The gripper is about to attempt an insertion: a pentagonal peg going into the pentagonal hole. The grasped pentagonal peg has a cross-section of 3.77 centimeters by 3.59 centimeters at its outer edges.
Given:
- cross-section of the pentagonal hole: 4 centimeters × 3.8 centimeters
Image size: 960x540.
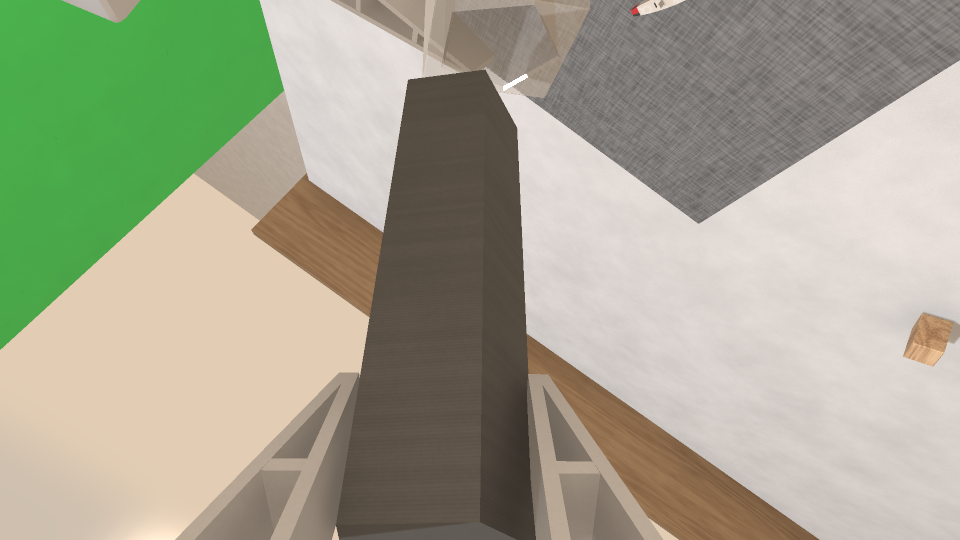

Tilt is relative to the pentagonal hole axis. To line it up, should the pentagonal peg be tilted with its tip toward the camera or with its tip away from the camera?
Tilt it 19° with its tip toward the camera.

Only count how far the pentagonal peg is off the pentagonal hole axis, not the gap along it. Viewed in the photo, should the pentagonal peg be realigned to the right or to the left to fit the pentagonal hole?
Right

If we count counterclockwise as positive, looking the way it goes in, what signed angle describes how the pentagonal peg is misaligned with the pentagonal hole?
3°

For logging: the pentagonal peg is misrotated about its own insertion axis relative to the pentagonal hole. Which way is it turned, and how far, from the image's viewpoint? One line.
counterclockwise 3 degrees

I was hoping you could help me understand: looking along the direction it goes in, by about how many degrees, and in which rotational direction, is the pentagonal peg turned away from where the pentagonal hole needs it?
3° counterclockwise

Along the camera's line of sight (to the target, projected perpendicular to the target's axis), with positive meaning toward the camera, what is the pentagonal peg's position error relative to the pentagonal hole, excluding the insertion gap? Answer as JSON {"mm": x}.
{"mm": 1.8}
